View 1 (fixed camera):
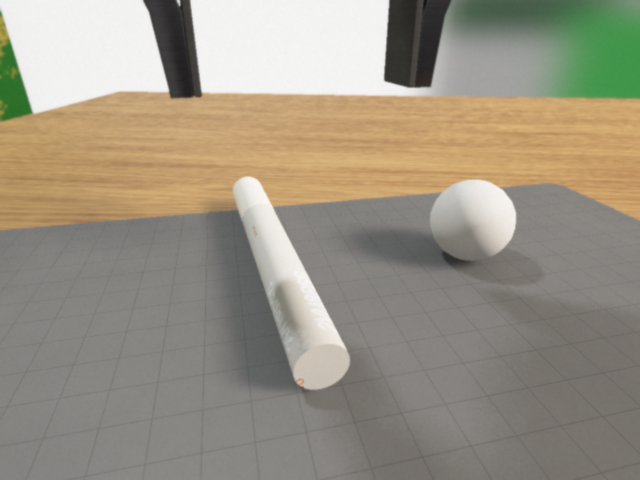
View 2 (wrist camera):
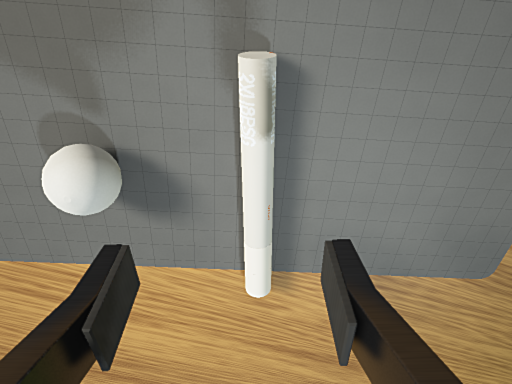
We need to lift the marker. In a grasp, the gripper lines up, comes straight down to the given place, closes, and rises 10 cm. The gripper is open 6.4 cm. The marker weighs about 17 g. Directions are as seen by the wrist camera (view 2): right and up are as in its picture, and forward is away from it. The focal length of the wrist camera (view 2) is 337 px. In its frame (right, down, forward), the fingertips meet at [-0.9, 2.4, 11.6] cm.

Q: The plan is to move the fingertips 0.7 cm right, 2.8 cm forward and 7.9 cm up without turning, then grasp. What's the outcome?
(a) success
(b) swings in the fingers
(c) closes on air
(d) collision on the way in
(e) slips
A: a

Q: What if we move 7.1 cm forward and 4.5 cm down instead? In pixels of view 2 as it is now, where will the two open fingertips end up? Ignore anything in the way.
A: [181, 317] and [296, 315]

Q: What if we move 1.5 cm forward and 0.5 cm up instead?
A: [149, 244] and [314, 240]

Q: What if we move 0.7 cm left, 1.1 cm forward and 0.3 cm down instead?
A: [128, 265] and [299, 261]

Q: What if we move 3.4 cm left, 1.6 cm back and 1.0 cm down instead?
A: [1, 311] and [217, 306]
